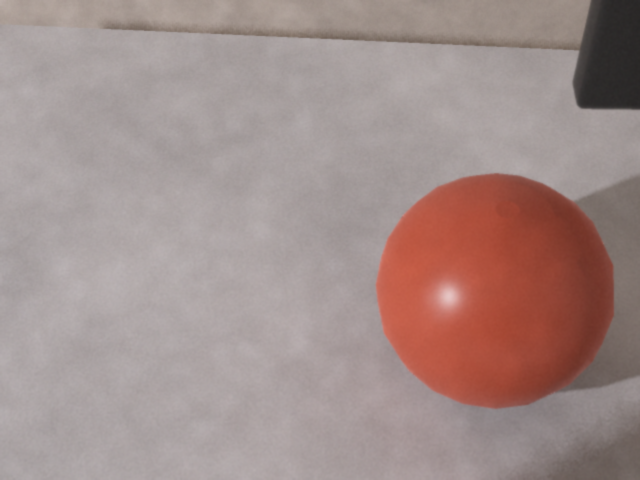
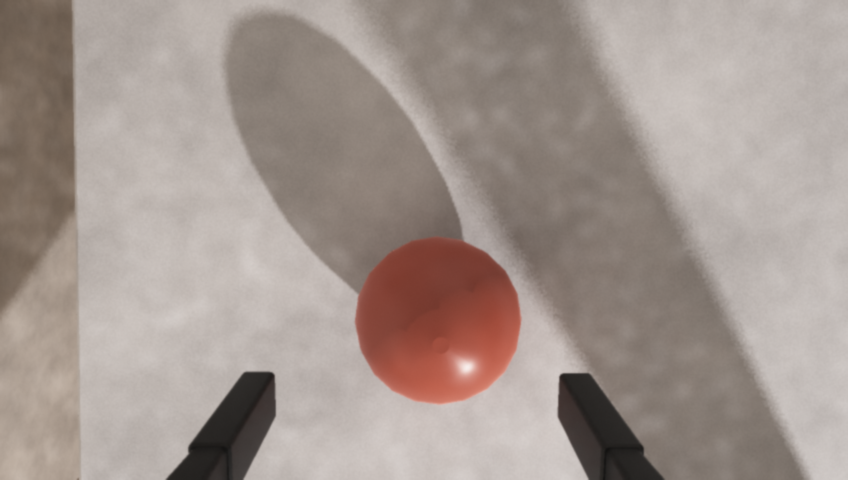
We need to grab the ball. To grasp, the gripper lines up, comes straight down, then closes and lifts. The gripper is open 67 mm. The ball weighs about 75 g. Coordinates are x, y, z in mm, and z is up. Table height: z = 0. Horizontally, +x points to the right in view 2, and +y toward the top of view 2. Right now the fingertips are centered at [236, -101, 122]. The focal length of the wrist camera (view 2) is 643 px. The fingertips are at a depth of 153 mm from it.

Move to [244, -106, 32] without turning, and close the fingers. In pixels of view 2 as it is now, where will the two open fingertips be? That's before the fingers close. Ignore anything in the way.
[348, 314] and [526, 315]

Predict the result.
It's held firmly, and lifts cleanly.

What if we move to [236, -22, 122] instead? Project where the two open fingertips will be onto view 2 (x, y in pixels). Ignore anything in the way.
[263, 53] and [569, 56]

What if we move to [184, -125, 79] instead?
[140, 414] and [358, 415]

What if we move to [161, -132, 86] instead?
[51, 447] and [276, 448]

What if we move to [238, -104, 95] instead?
[303, 365] and [542, 366]

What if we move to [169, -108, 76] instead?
[90, 359] and [308, 360]
